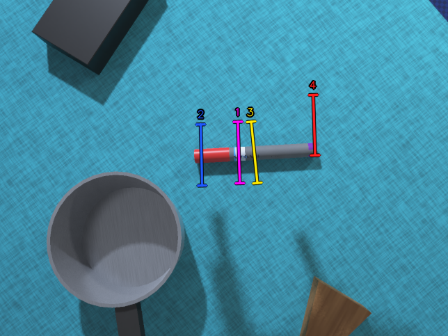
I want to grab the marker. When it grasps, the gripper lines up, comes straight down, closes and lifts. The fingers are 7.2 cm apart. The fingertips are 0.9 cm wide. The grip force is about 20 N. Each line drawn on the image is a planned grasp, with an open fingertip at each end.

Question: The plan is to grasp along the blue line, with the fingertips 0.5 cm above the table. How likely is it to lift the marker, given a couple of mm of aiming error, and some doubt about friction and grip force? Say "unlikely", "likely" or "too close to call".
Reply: likely
